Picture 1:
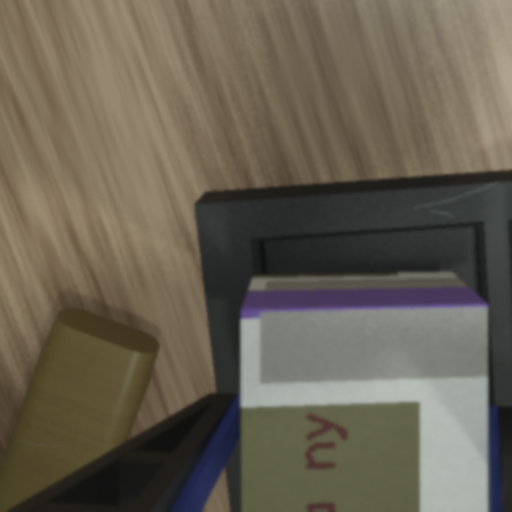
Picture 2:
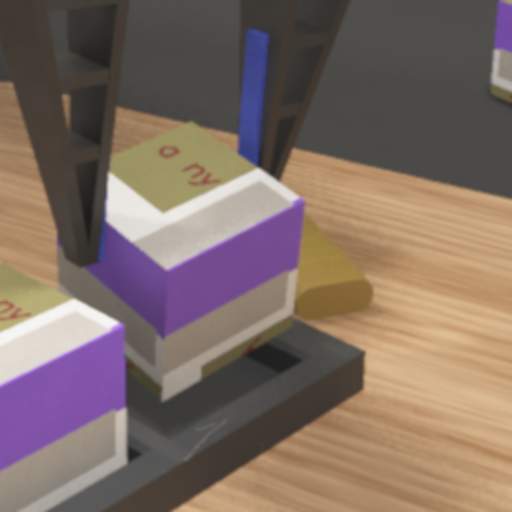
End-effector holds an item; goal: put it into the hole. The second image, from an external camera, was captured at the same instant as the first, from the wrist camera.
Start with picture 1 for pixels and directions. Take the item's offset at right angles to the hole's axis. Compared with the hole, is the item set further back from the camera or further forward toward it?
Further back

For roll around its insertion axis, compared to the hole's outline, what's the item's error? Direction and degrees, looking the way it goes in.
Clockwise 5°

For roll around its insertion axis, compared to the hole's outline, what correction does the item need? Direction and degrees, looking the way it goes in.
Counterclockwise 5°

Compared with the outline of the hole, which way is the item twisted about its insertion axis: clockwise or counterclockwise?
It's twisted clockwise.

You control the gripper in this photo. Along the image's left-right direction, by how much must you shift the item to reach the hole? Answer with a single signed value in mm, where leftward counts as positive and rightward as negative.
-2.7 mm

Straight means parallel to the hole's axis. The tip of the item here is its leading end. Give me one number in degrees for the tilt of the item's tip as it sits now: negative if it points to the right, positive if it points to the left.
+5°

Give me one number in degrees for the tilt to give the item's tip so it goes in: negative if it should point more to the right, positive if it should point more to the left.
-5°

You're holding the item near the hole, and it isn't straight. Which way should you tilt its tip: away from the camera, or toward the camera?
toward

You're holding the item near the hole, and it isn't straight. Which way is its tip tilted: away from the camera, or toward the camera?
away
